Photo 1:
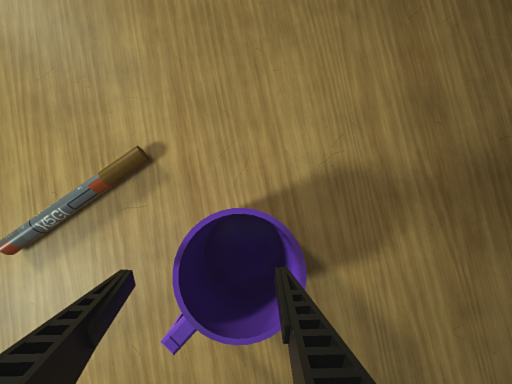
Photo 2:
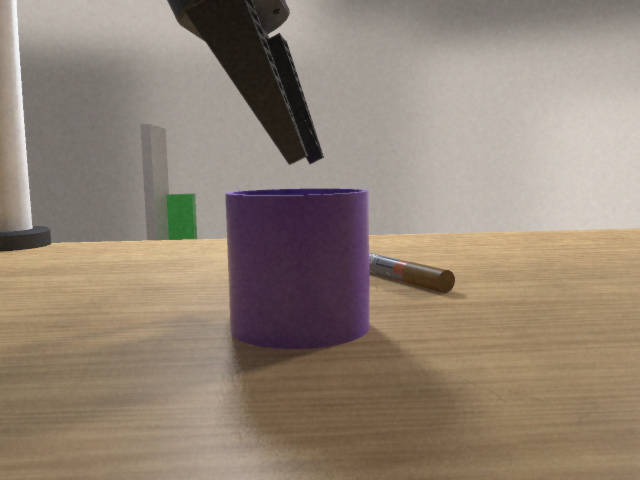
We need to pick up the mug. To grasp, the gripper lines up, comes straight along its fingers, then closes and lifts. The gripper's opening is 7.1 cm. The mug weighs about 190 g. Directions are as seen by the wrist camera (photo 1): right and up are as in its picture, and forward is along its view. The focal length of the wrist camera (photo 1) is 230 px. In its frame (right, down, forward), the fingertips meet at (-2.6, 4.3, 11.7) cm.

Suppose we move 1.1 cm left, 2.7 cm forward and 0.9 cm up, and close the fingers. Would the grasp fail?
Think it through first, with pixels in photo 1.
Open fingertips: (139, 246) and (253, 244)
Their height above the table: 6.6 cm
Way in: clear.
The fingers overlap it by 1.3 cm from their tips.
Width at the pads: 0.9 cm
Once gripped, the pads press on it head-on.
Weight: about 190 g
Center of mass: (237, 264)
The pads can hold that.
Answer: No.

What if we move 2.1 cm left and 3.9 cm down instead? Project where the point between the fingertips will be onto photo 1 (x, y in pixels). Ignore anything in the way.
(163, 352)

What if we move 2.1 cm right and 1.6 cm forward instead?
(247, 266)
